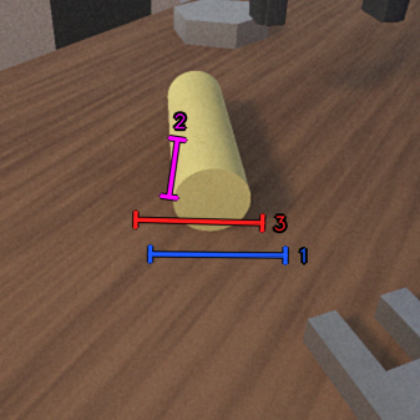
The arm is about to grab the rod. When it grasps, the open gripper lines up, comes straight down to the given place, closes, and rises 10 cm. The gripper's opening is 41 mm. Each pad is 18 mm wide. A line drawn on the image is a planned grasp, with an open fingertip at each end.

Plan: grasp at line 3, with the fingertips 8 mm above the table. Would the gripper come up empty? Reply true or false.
false
